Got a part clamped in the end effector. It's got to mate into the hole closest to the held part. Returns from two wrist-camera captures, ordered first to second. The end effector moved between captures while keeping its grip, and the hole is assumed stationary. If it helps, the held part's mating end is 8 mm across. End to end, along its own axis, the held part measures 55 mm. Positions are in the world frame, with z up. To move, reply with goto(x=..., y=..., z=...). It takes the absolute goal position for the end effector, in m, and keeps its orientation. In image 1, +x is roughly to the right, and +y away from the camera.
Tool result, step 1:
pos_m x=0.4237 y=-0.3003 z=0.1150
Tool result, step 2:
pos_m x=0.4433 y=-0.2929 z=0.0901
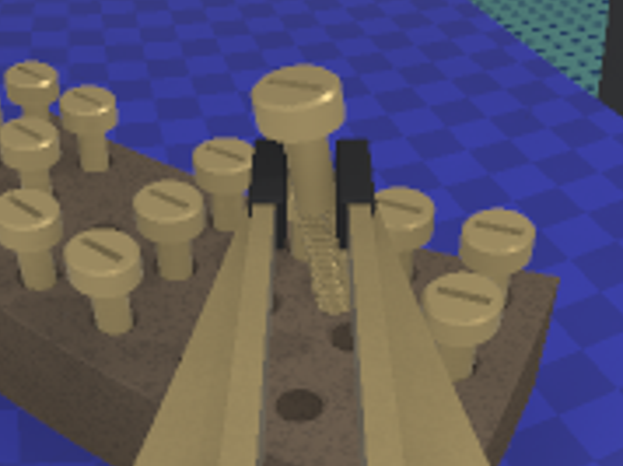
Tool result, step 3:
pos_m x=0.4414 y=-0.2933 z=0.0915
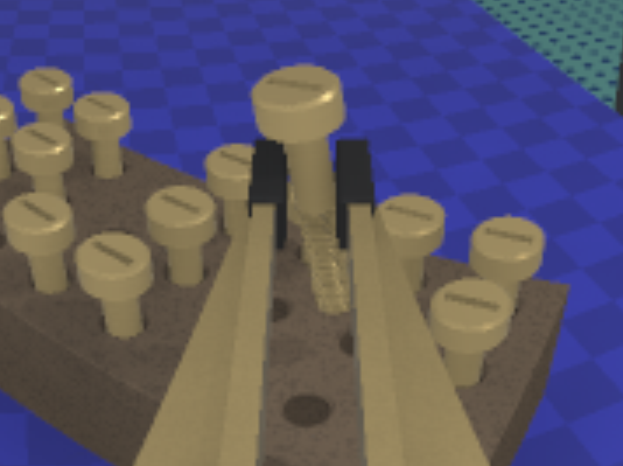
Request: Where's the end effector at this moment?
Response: x=0.4414 y=-0.2933 z=0.0915

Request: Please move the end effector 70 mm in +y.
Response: goto(x=0.4414, y=-0.2233, z=0.0915)

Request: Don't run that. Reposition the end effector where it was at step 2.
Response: goto(x=0.4433, y=-0.2929, z=0.0901)
